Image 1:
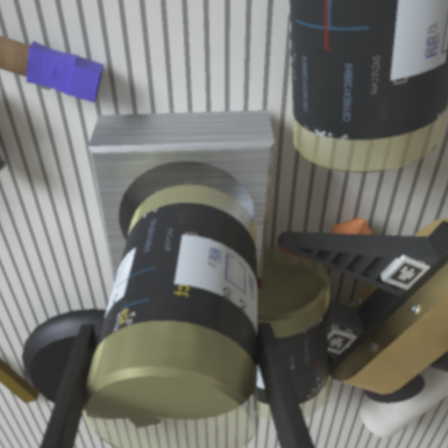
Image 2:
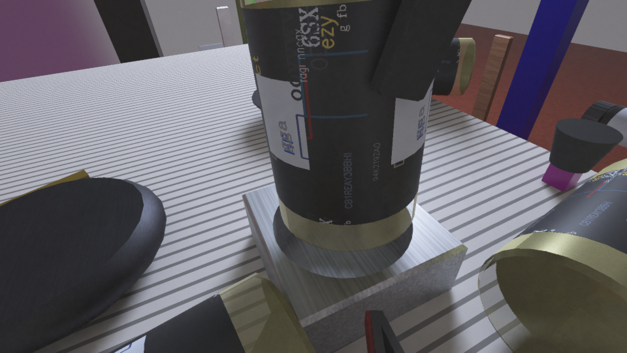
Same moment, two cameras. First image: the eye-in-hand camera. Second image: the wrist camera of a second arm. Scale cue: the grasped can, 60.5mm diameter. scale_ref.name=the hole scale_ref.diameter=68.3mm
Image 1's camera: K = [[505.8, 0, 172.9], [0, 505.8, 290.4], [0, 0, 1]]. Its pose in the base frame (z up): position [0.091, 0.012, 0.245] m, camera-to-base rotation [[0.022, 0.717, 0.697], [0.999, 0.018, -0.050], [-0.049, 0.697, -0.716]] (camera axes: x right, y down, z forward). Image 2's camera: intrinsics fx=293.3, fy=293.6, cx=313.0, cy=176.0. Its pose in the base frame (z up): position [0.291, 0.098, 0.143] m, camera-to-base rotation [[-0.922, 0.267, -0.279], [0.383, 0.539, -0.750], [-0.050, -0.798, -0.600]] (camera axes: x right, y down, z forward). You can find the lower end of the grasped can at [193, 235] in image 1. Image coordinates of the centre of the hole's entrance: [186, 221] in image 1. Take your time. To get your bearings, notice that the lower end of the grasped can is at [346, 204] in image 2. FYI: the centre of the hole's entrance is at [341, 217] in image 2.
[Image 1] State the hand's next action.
Swing the grasped can's rear end 4 degrees right, pivoting on its leading end. Shift the grasped can 0.4 cm left. Then slide it straight in.
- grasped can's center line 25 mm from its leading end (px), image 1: [188, 270]
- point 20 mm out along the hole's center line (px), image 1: [185, 247]
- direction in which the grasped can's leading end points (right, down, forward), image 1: [0.11, -0.70, 0.70]
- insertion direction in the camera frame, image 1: [0.05, -0.70, 0.72]
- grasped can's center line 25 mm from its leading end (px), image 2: [344, 157]
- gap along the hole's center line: 1.2 cm
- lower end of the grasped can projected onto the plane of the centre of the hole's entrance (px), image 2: [345, 222]
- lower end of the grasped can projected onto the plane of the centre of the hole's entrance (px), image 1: [193, 221]
